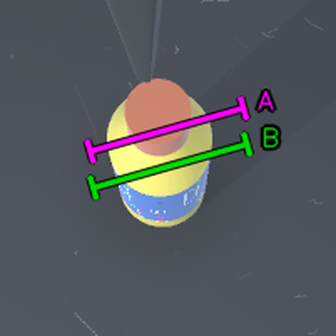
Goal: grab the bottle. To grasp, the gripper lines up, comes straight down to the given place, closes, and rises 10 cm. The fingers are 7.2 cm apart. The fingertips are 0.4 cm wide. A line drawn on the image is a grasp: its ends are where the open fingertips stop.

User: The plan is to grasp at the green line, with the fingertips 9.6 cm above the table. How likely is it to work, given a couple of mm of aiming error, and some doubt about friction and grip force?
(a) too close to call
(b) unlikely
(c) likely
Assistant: b
